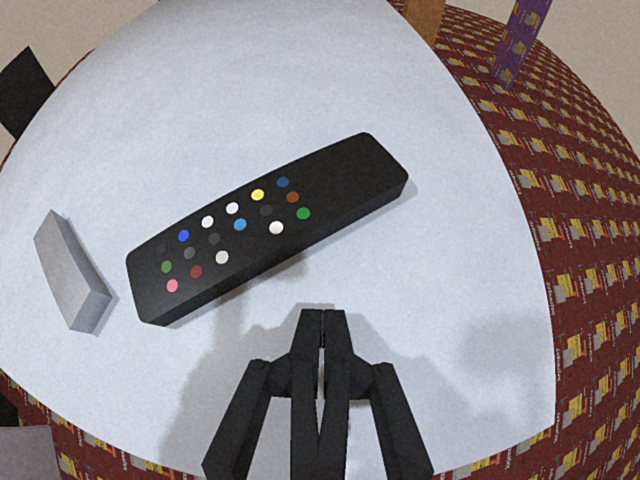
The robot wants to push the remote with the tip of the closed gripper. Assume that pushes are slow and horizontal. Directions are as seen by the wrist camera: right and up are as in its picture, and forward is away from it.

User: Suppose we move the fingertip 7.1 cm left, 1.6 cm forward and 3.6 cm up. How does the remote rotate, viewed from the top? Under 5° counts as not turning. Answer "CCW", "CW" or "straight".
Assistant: CW

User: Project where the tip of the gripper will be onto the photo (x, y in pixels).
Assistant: [196, 241]

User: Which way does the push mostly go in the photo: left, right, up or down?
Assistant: left
